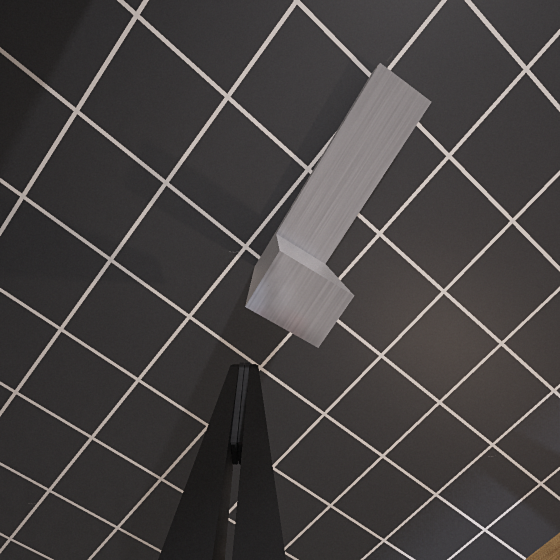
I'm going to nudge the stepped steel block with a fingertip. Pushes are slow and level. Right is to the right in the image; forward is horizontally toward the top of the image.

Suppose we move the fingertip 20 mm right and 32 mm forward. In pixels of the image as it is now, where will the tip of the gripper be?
(292, 300)

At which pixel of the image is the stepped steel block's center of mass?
(316, 231)

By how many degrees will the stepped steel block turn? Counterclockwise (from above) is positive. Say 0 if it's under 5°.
0

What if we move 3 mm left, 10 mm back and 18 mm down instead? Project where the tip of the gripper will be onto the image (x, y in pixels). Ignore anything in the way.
(241, 371)

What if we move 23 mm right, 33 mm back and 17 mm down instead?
(295, 412)

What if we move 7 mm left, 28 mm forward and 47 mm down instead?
(236, 282)

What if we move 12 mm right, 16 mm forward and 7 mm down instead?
(273, 330)
